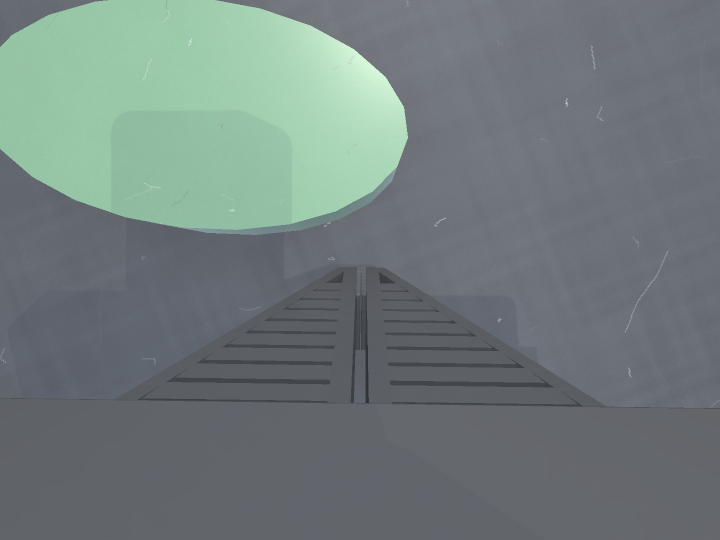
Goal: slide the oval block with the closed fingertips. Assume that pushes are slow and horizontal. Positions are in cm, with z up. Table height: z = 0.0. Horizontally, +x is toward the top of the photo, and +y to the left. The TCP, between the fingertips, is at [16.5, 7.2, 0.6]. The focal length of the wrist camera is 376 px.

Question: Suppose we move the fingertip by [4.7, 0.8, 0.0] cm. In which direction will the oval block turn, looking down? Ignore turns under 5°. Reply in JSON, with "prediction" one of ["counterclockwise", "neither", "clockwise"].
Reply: {"prediction": "counterclockwise"}

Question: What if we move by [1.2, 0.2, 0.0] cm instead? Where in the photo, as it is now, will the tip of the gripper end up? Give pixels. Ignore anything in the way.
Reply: [354, 251]

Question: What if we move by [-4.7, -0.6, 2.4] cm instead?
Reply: [388, 512]
